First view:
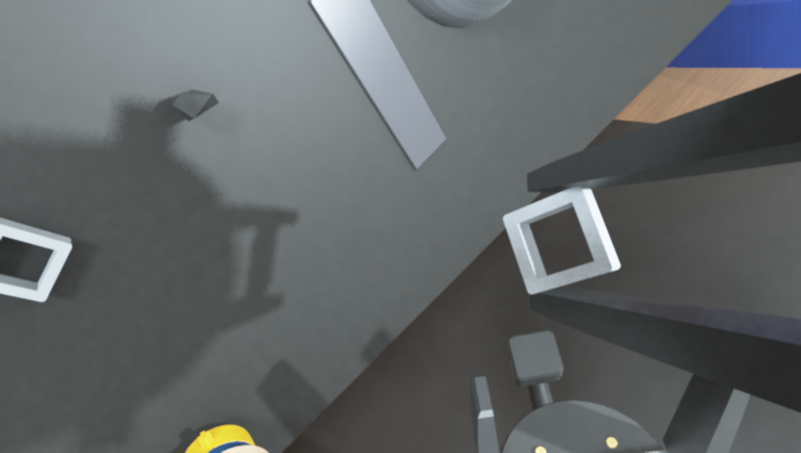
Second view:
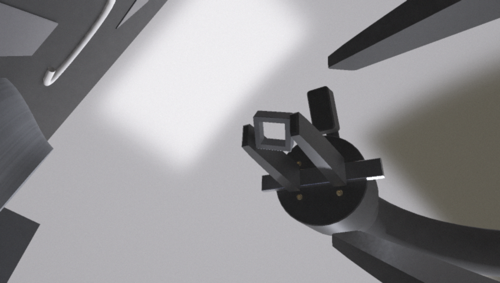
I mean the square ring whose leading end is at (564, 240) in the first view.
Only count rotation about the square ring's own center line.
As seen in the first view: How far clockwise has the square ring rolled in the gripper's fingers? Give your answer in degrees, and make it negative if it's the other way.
-19
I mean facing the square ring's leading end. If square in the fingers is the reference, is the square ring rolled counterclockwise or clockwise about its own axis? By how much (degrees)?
clockwise, 19°
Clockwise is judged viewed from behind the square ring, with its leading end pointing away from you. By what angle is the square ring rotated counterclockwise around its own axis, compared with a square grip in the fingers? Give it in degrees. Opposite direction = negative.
19
